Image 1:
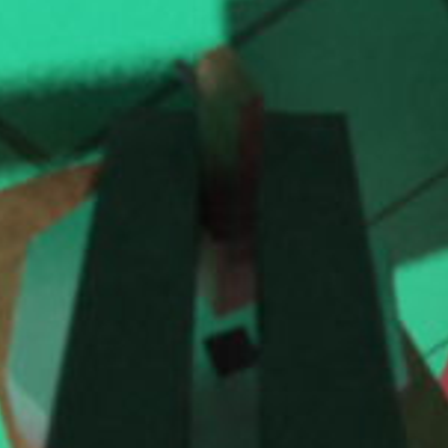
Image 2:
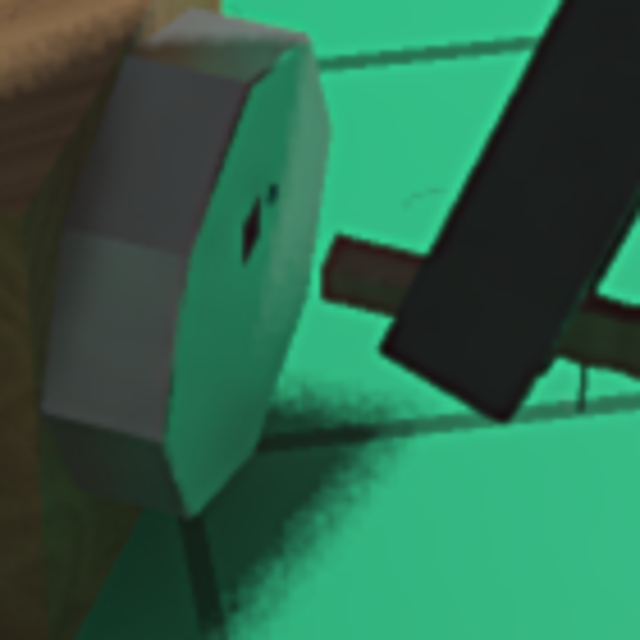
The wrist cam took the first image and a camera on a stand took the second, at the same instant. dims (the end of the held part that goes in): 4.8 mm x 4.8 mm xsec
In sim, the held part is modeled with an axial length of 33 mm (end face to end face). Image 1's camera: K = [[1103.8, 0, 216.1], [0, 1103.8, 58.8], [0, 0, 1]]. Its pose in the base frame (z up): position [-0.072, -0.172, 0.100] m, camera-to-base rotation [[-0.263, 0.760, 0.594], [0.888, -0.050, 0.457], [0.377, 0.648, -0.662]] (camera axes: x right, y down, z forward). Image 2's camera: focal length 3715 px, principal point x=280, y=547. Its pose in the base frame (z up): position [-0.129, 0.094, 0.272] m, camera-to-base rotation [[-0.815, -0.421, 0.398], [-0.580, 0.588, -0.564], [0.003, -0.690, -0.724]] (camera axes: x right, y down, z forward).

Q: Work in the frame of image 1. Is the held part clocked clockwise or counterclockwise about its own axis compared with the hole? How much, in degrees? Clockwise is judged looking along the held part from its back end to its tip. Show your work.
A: Across its tip, its midline runs from x=204, y=304 to x=245, y=287
Matched to the hole, that would run from x=204, y=302 to x=245, y=288
So it's rolled about 4° counterclockwise
So: 4° counterclockwise

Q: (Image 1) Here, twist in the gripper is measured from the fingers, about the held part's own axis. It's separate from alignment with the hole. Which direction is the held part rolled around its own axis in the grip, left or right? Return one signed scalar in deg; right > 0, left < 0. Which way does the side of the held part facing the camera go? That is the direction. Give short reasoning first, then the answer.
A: Across its tip, its midline runs from x=204, y=304 to x=245, y=287
Square in the fingers, that would run from x=202, y=295 to x=247, y=296
So it's rolled about 28° right
So: 28

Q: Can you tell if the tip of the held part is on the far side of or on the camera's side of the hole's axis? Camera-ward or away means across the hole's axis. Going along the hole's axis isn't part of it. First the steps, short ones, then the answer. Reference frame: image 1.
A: Image 1: tip at x=225, y=295, hole at x=231, y=350
Image 2: tip at x=328, y=266, hole at x=251, y=230
Let g be the gap along the axis, d the offset away from image 1's camera, and s the offset to the right in image 1
s ≈ -0.9 mm
In image 1 it looks 5.6 mm out along the axis: 0.52 g + 0.86 d + 0.01 s = 5.6
In image 2 it looks 7.7 mm out along the axis: 0.97 g + 0.08 d - 0.24 s = 7.7
Solving: g = 7.6 mm, d = 2.0 mm
So: Far side

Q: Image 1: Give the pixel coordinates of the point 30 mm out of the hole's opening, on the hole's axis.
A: x=238, y=173

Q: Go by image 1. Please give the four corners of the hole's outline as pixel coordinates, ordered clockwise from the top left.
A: x=199, y=338, x=244, y=323, x=263, y=362, x=218, y=379

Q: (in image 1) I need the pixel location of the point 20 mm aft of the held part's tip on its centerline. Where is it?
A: x=228, y=173

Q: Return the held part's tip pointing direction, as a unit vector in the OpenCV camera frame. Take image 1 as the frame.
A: [-0.01, 0.72, 0.70]

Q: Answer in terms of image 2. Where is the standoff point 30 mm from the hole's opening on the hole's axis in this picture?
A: x=560, y=305

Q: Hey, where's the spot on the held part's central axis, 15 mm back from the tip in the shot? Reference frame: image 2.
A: x=482, y=303

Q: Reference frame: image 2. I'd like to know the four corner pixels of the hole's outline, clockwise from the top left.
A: x=261, y=190, x=261, y=234, x=242, y=270, x=241, y=226

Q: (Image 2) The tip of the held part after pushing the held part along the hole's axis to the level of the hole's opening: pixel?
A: x=251, y=248

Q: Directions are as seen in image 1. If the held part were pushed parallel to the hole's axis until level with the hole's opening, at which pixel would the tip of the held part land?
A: x=224, y=334
